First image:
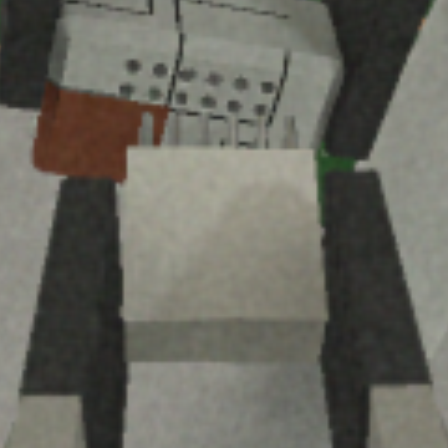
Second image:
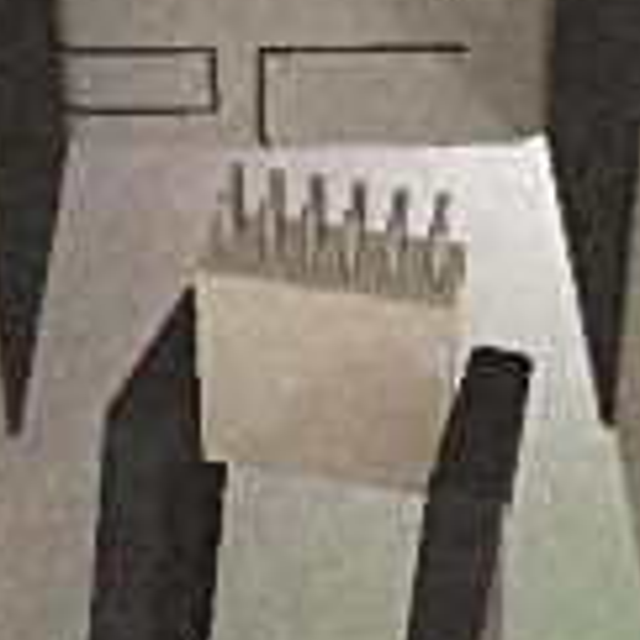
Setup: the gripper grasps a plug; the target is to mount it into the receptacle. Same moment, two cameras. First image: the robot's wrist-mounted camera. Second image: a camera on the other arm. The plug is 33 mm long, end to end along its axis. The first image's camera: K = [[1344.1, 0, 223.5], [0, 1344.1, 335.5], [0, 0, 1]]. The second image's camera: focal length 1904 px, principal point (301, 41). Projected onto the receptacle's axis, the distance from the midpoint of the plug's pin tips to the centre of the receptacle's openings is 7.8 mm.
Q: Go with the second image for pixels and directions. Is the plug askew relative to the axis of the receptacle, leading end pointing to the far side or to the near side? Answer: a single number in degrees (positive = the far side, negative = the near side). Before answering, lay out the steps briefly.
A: Leading end at (334, 196)
30 mm back along its center line: (328, 425)
If it were straight, that would be at (336, 464)
The difference has a component of 36.2 px to the far side
At about 7.58 px/mm, that's 36.2 / 7.58 = 4.8 mm
Its back end leans asin(4.8 / 30) = 9° that way, so its leading end points to the near side
Answer: -9
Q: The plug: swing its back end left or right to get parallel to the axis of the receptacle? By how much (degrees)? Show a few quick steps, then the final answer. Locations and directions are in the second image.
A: Leading end at (334, 196)
30 mm back along its center line: (328, 425)
If it were straight, that would be at (336, 464)
The difference has a component of 7.2 px left
At about 10.95 px/mm, that's 7.2 / 10.95 = 0.7 mm
Its back end leans asin(0.7 / 30) = 1° that way, so its leading end points right
Answer: 1 degree right
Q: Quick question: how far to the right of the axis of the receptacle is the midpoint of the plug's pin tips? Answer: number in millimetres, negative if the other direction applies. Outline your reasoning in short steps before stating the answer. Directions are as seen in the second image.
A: Leading end at (334, 196), receptacle at (308, 117)
Gap along the axis ≈ 7.8 mm
Pushed straight in, it lands at (334, 117)
Its miss has a component of 25.7 px right
Scale that way ≈ 12.49 px/mm
Offset = 25.7 / 12.49 = 2.1 mm
Answer: 2.1
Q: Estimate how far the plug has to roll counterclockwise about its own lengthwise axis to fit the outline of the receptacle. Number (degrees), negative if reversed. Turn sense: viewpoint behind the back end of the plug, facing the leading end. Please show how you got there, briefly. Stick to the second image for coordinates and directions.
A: Across its leading end, its midline runs from (231, 181) to (440, 211)
Matched to the receptacle, that would run from (228, 195) to (441, 196)
So it's rolled about 11° counterclockwise
Answer: -11
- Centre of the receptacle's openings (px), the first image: (197, 90)
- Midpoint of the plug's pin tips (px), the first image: (217, 128)
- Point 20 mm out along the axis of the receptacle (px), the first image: (208, 186)
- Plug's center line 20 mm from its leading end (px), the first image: (221, 251)
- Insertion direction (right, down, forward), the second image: [-0.01, -0.86, -0.51]
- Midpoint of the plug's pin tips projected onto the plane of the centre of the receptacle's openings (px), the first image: (213, 92)
